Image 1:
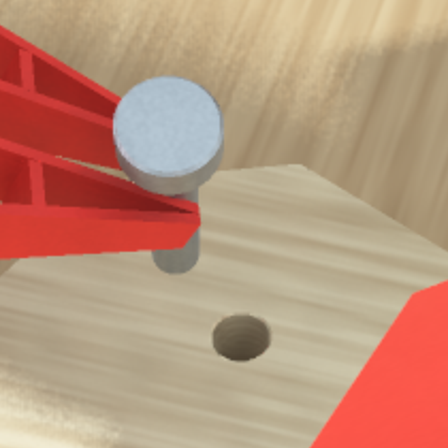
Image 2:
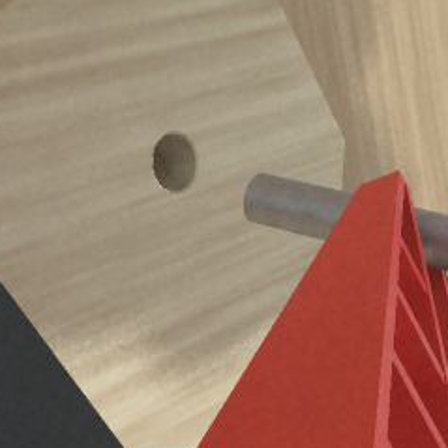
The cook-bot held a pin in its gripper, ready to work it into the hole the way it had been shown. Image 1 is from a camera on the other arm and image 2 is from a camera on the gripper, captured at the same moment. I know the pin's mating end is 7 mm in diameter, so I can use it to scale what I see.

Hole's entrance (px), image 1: (240,336)
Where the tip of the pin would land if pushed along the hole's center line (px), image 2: (144,201)
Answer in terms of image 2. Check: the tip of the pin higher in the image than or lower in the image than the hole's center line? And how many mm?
Lower, 5.8 mm
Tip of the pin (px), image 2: (257,197)
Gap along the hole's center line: 23.5 mm
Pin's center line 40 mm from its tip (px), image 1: (168,131)
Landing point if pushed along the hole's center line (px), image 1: (184,346)
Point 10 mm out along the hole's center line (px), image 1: (238,297)
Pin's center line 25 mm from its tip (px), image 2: (421,236)
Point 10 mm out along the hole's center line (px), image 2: (221,159)
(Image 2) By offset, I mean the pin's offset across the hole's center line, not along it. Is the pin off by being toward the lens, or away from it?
Toward the lens, 6.9 mm.
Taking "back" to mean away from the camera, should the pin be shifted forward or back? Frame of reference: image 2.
back
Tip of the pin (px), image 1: (175,252)
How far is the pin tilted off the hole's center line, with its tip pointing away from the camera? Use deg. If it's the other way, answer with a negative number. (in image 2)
-10.3
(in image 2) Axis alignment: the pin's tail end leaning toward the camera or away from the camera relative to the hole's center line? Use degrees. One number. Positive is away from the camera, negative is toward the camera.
10.3
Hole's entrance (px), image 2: (176,162)
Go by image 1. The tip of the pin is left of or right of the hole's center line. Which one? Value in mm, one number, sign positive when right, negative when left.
-8.9
